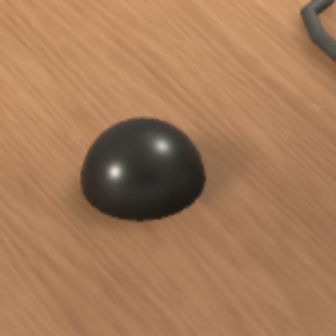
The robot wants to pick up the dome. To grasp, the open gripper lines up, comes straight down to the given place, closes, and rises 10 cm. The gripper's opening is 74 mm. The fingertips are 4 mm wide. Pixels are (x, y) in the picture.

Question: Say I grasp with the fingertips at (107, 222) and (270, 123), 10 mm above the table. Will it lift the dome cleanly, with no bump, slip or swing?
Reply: No.
